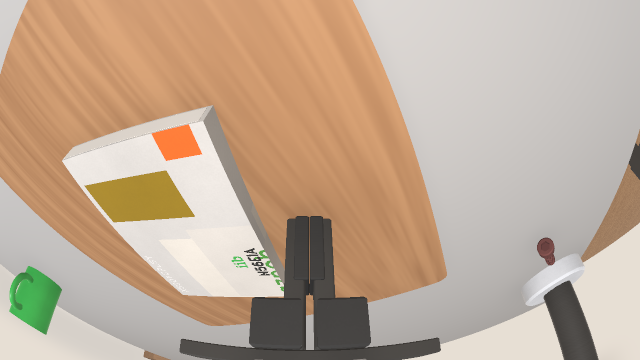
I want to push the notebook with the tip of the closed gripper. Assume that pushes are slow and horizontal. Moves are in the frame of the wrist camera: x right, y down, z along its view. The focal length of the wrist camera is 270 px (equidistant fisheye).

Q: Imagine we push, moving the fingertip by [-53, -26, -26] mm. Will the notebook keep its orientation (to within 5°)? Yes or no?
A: No
